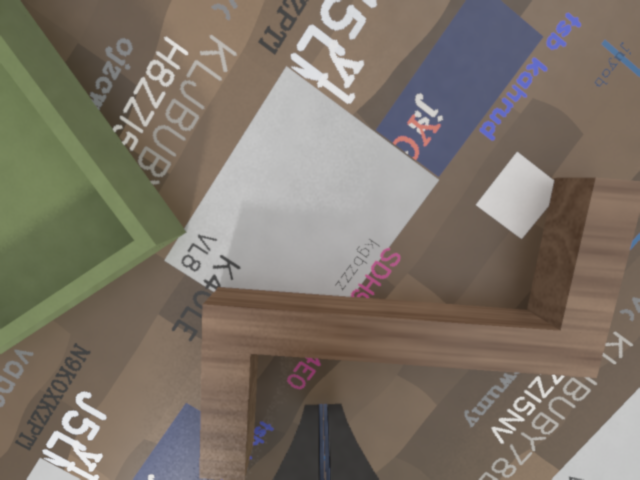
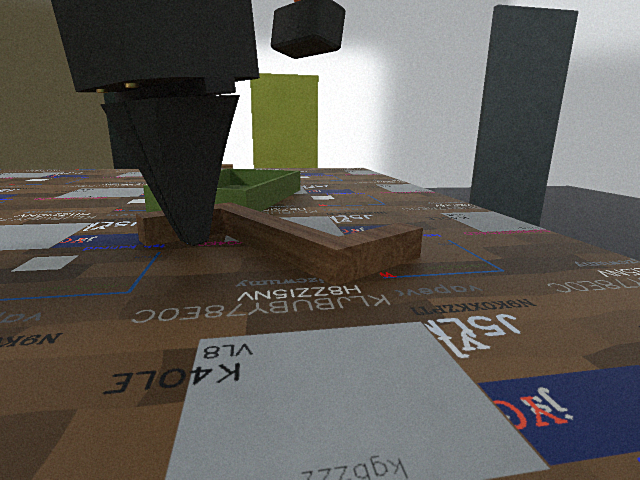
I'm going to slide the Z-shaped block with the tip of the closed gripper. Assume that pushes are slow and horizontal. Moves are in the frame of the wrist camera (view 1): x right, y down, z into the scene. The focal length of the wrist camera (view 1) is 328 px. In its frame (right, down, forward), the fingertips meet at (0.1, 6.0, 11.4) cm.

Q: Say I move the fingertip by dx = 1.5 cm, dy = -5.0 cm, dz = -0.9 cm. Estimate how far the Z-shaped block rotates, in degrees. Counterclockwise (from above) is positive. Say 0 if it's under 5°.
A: -18

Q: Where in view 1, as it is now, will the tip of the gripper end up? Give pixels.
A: (371, 272)
